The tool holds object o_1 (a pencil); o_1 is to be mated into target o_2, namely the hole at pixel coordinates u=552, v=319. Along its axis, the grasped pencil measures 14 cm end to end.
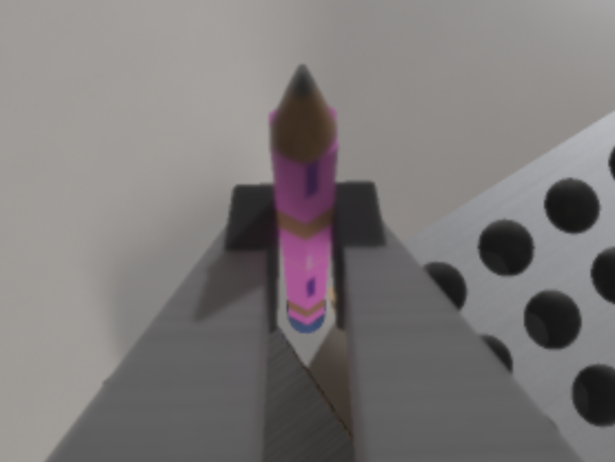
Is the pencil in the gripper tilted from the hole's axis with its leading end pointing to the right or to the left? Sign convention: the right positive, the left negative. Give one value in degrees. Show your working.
Leading end at [306, 314]
50 mm back along its center line: [305, 268]
If it were straight, that would be at [289, 284]
The difference has a component of 15.8 px to the right
At about 6.36 px/mm, that's 15.8 / 6.36 = 2.5 mm
Its back end leans asin(2.5 / 50) = 3° that way, so its leading end points to the left
So: -3

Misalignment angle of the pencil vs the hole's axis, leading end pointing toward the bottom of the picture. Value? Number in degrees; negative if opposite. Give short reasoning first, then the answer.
Leading end at [306, 314]
50 mm back along its center line: [305, 268]
If it were straight, that would be at [289, 284]
The difference has a component of 16.0 px toward the top of the picture
At about 6.55 px/mm, that's 16.0 / 6.55 = 2.4 mm
Its back end leans asin(2.4 / 50) = 3° that way, so its leading end points toward the bottom of the picture
So: 3

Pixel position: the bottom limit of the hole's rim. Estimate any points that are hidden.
[554, 350]

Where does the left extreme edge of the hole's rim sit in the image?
[523, 319]

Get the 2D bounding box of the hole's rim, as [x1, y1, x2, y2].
[523, 289, 581, 349]

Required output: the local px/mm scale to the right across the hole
5.0

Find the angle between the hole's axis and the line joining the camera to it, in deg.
10

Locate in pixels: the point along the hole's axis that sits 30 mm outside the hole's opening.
[579, 304]

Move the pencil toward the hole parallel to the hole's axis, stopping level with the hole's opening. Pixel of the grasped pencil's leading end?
[306, 315]
